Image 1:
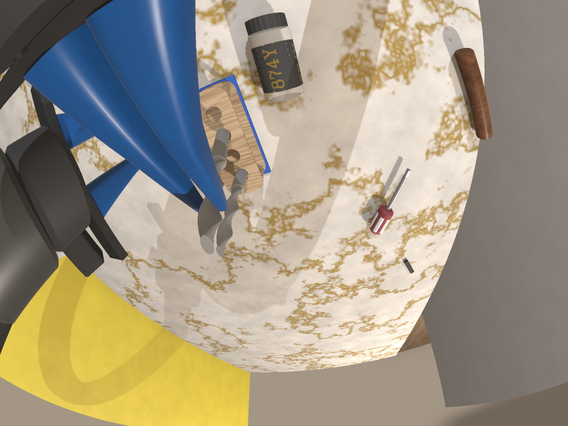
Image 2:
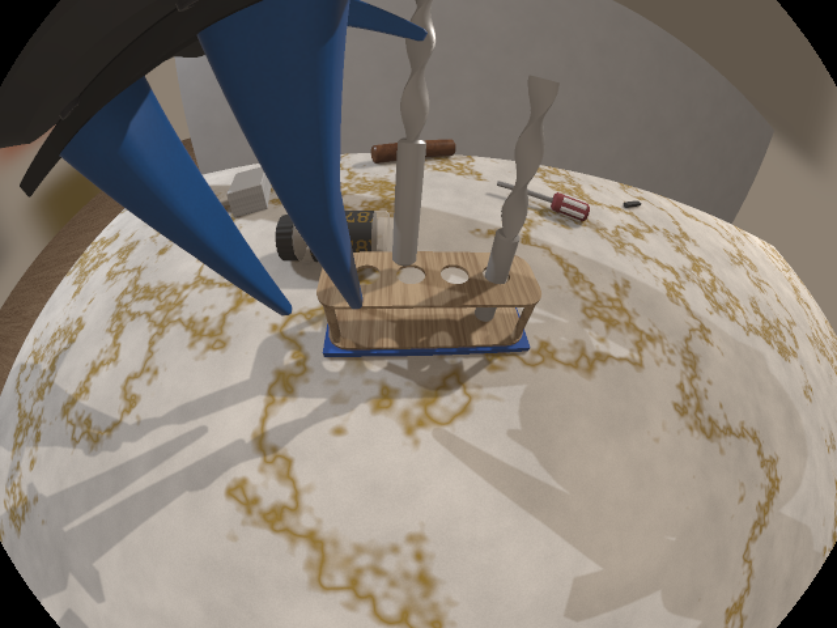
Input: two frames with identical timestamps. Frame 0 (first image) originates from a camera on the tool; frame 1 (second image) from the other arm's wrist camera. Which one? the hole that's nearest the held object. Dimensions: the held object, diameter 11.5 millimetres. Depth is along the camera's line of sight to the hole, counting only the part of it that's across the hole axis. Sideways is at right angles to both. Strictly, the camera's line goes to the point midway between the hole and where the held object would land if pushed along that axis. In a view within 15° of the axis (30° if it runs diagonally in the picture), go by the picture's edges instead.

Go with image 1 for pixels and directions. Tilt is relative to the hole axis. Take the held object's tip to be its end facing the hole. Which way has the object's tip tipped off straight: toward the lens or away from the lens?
Away from the lens, by 6.8°.

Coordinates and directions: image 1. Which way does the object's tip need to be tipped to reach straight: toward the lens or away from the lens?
Toward the lens, by 6.8°.

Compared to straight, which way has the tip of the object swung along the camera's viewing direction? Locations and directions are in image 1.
Away from the camera

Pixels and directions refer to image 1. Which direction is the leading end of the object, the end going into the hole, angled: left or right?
left

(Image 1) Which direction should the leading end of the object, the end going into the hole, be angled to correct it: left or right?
right

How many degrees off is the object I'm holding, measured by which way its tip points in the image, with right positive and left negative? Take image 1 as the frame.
-7.6°

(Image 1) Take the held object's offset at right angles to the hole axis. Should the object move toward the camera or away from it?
away

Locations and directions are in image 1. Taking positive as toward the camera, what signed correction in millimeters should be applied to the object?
-4.0 mm
